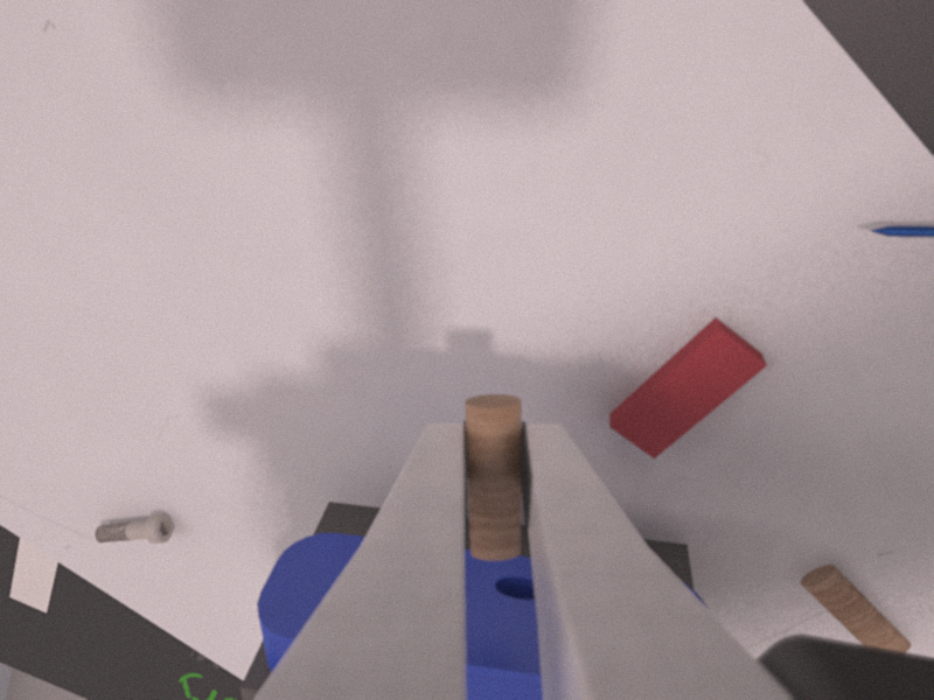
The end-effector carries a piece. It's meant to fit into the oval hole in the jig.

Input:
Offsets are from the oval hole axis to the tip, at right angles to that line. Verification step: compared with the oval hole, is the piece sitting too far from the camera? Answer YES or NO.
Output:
NO

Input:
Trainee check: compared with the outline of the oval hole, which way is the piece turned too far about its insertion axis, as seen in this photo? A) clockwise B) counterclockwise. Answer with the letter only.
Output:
B

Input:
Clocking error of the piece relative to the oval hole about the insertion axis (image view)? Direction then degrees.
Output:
CCW 9 deg

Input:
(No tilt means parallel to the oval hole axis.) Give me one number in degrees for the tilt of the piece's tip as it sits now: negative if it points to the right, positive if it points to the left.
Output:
-3°

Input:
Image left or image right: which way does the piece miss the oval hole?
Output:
Image left

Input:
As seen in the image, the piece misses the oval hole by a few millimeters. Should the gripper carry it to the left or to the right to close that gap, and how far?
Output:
To the right, 6.1 mm

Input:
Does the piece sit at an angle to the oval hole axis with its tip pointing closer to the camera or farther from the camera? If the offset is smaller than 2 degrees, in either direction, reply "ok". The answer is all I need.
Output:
Closer

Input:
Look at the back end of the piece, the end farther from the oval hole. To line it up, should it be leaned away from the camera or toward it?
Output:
Toward it
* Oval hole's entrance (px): (521, 587)
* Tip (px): (495, 552)
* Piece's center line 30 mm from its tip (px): (493, 435)
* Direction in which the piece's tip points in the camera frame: [0.03, 0.89, 0.46]
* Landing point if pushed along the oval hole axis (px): (493, 608)
